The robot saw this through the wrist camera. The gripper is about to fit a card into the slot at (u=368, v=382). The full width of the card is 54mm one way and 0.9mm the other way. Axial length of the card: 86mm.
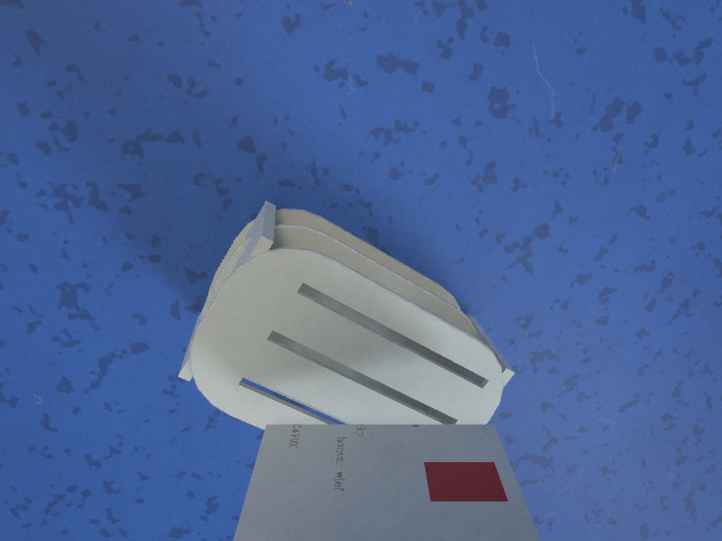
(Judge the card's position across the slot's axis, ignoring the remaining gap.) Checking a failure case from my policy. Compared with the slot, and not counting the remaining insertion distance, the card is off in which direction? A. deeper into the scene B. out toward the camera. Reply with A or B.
A

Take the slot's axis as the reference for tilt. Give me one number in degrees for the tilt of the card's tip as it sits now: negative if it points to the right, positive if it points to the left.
-7°

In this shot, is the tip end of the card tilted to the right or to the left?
It's tilted to the right.

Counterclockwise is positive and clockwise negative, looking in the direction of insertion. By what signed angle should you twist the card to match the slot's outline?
-32°

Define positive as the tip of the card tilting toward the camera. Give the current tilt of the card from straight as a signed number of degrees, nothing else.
-4

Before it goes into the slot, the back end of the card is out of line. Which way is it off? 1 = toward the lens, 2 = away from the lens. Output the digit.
1
